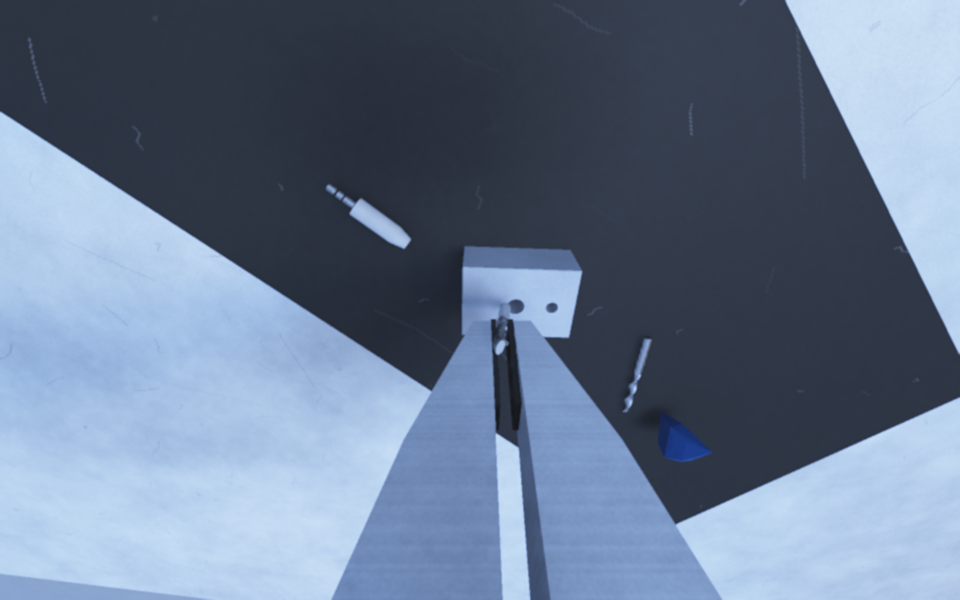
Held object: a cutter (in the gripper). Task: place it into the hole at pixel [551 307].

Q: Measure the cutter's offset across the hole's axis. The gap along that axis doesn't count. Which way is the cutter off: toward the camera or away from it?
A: Toward the camera, 7.4 mm.
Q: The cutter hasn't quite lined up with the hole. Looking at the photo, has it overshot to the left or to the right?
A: It has overshot to the left.
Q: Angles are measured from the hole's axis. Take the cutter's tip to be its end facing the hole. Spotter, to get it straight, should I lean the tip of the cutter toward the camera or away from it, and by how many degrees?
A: Toward the camera, 21°
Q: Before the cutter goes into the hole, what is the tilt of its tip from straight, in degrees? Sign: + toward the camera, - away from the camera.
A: -21°
